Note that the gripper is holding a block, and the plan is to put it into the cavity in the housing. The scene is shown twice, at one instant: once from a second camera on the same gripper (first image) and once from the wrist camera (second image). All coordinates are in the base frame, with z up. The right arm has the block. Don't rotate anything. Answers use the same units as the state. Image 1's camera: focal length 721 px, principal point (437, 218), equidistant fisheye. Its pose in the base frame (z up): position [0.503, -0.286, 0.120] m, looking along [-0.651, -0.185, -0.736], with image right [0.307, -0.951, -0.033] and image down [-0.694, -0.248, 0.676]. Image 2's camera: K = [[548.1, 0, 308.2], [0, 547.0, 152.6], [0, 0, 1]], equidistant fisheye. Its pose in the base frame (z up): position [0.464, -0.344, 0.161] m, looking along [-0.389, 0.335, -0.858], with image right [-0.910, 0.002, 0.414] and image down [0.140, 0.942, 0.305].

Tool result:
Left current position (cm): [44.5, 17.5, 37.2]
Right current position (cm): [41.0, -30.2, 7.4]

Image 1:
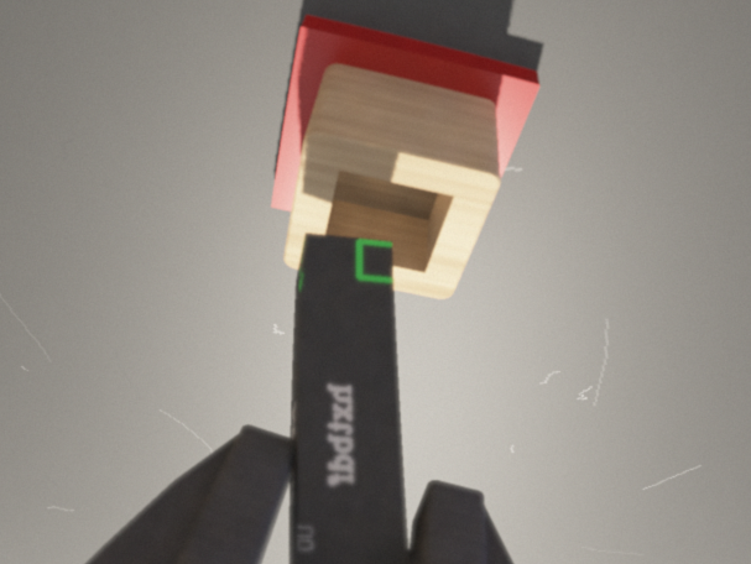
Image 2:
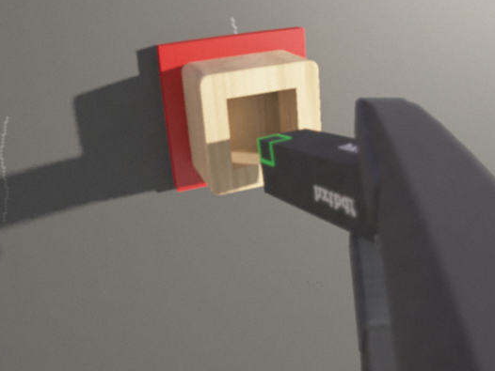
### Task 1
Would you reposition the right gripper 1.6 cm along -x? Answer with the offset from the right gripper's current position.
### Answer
[-1.6, 0.0, 0.0]
